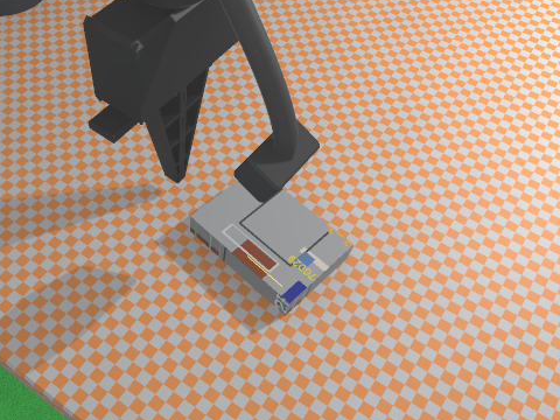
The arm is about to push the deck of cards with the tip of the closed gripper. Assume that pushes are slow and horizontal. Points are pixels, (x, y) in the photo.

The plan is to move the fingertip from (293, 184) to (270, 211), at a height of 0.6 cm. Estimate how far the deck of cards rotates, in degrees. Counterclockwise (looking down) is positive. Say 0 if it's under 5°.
11
